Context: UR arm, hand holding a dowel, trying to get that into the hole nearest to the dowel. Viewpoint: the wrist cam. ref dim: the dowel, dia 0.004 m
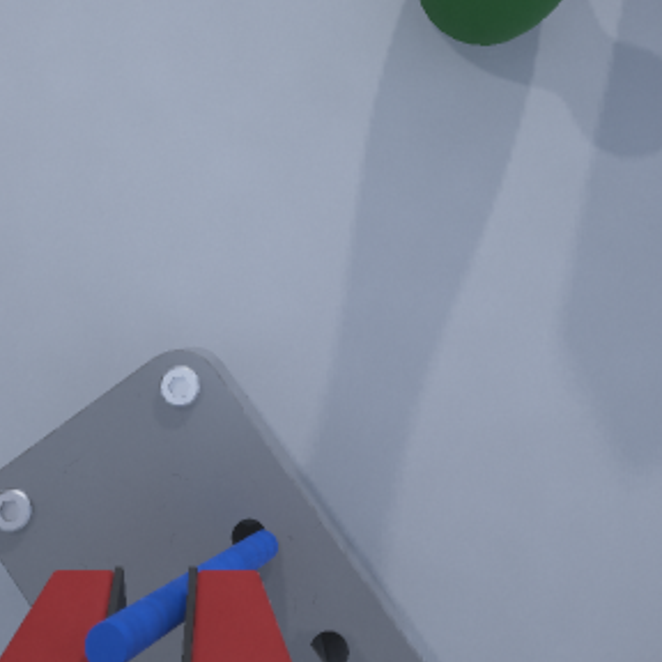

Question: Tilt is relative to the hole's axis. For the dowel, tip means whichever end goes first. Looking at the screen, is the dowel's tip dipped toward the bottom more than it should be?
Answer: Yes
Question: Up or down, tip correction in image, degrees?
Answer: Up 2°
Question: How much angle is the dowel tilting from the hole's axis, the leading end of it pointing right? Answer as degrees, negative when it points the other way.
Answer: 18
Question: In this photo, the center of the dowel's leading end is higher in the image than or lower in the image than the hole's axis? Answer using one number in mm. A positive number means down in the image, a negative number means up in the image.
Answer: 1
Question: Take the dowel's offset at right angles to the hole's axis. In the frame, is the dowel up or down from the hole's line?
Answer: It's down from the line in the frame.
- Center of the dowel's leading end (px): (264, 545)
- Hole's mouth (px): (249, 537)
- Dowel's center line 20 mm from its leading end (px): (212, 578)
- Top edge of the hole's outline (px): (249, 518)
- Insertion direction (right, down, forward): [0.00, 0.13, 0.99]
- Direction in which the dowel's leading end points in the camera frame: [0.32, 0.17, 0.93]
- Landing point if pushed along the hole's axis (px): (263, 544)
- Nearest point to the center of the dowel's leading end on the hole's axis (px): (249, 538)
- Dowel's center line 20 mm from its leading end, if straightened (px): (267, 588)
